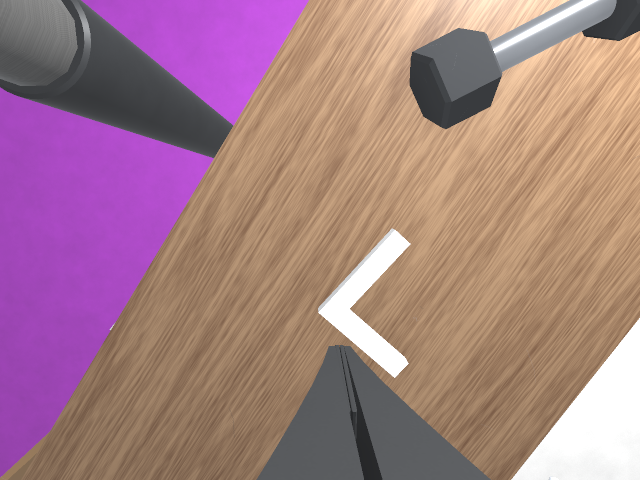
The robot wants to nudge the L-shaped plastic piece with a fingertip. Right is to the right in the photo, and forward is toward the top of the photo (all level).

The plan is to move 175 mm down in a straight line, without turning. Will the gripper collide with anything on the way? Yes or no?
No
